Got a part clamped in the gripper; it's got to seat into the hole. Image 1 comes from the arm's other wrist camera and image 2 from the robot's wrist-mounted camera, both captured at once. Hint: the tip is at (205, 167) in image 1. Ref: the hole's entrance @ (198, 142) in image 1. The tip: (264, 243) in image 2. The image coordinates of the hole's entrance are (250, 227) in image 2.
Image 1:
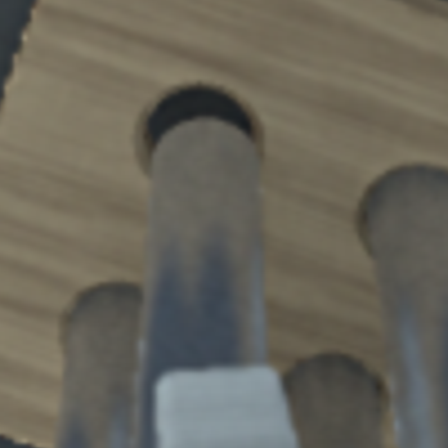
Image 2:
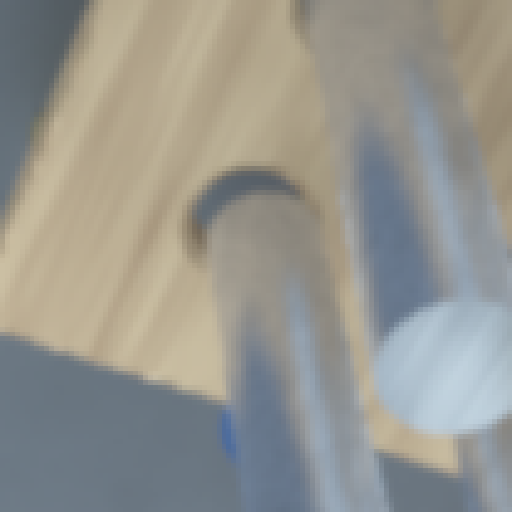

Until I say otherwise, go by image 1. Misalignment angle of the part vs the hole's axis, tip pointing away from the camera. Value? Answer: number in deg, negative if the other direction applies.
-2
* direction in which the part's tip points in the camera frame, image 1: [0.12, -0.61, 0.78]
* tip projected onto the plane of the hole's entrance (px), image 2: (261, 221)
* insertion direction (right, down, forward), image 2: [0.00, -0.68, 0.74]

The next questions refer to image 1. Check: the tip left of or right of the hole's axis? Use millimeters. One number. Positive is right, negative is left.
0.6

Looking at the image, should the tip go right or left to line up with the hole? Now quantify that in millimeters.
left, 0.6 mm
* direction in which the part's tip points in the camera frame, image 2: [-0.03, -0.68, 0.74]
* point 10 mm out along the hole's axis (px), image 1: (197, 195)
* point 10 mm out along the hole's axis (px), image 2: (259, 296)

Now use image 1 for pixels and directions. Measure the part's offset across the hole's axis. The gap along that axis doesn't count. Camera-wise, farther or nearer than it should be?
Farther

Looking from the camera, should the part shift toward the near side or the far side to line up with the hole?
Near side
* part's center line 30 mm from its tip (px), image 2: (310, 482)
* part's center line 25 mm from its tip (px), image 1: (203, 329)
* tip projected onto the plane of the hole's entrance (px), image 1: (205, 150)

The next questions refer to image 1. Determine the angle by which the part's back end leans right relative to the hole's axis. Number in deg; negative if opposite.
0
